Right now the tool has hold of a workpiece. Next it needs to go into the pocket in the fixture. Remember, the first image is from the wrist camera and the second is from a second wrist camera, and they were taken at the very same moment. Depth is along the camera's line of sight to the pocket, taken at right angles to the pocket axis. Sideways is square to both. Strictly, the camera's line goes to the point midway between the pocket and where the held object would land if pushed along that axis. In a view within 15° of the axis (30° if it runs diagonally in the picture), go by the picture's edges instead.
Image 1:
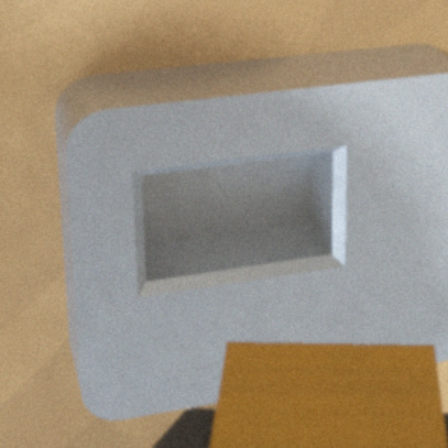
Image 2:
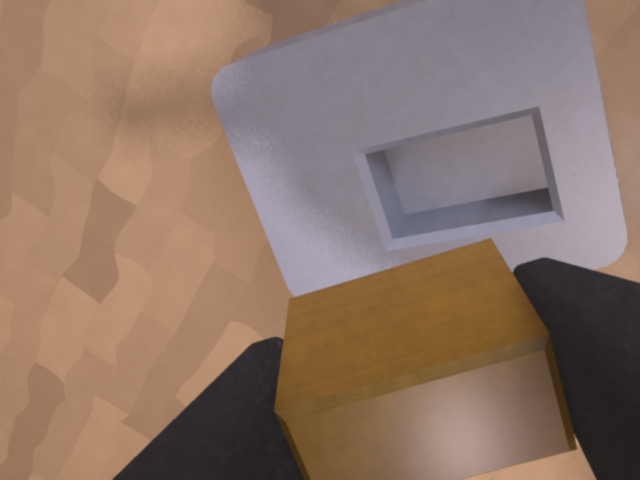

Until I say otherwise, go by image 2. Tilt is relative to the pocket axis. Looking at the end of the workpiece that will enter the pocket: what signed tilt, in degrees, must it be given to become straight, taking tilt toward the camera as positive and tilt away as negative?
11°

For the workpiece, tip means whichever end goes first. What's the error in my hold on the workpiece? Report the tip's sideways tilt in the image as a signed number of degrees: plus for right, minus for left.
-15°

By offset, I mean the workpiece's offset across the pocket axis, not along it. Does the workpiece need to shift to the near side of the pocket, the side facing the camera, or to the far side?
far

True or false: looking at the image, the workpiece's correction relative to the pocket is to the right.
True

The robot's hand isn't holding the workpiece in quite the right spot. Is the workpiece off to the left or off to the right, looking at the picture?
It's off to the left.

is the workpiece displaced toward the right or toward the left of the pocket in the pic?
toward the left
